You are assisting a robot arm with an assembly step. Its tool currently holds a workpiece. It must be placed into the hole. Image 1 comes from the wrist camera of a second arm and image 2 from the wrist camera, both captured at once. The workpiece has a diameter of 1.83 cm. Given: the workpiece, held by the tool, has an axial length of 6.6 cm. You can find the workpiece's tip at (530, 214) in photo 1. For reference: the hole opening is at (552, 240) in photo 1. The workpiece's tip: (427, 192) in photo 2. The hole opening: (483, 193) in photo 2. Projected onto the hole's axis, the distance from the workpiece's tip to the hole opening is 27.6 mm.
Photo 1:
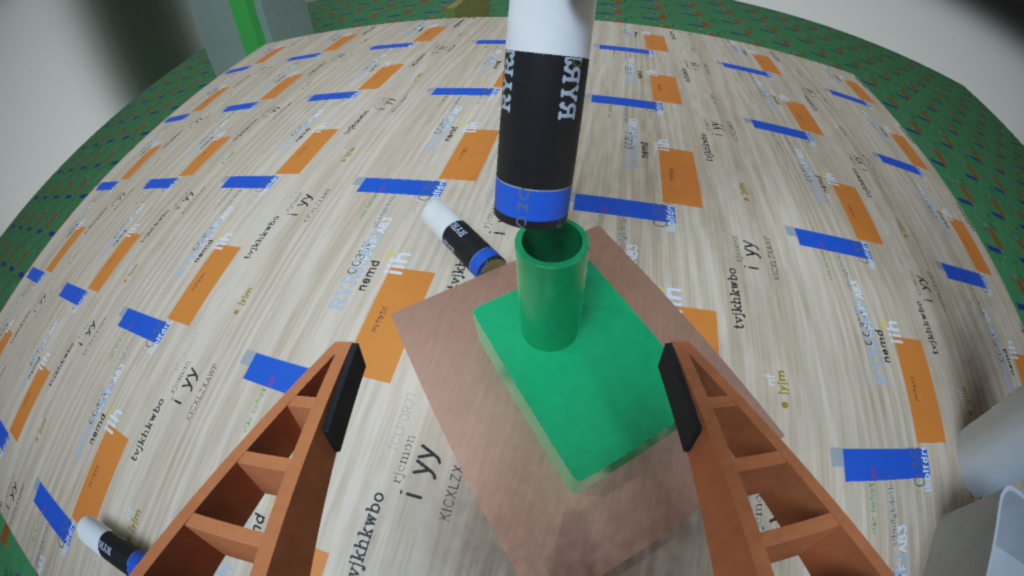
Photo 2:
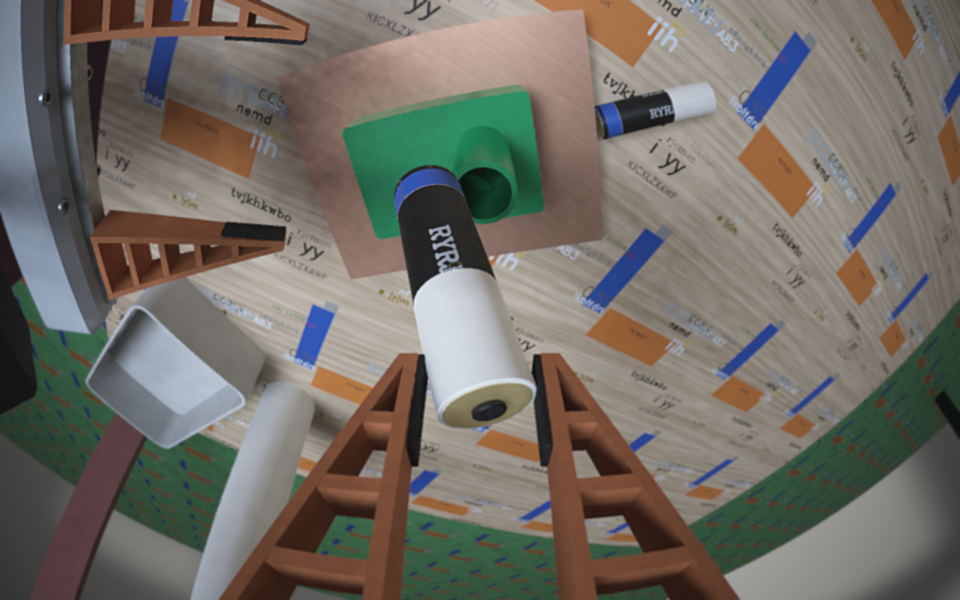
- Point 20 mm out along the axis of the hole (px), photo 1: (552, 191)
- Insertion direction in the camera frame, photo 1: [0.05, 0.63, 0.78]
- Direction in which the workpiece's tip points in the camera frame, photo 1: [-0.08, 0.83, 0.55]
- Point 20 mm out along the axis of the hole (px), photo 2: (483, 219)
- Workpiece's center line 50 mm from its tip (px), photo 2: (468, 339)
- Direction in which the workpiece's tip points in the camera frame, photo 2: [-0.25, -0.74, 0.62]
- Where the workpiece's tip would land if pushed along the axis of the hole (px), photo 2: (436, 161)
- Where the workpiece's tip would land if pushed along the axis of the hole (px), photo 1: (532, 285)
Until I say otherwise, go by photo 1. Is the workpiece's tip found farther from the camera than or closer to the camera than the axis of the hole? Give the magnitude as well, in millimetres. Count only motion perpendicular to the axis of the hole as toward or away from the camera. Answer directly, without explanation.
Closer, 19.0 mm
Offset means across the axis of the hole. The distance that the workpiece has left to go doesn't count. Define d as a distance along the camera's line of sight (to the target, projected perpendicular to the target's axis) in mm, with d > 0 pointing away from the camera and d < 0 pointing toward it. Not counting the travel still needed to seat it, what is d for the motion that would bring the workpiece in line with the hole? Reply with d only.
19.0
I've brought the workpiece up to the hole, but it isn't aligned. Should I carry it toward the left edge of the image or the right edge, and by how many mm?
The right edge, 6.1 mm
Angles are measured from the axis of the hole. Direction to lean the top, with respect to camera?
Toward the camera.
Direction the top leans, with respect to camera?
Away from the camera.
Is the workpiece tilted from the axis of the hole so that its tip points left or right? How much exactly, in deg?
Left, 7°
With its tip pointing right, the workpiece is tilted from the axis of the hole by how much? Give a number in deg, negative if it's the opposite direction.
-7
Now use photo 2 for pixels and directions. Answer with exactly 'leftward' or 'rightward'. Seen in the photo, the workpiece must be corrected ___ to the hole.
rightward
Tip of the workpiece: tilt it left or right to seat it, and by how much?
Right by 16°
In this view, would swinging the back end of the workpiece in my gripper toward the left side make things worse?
No
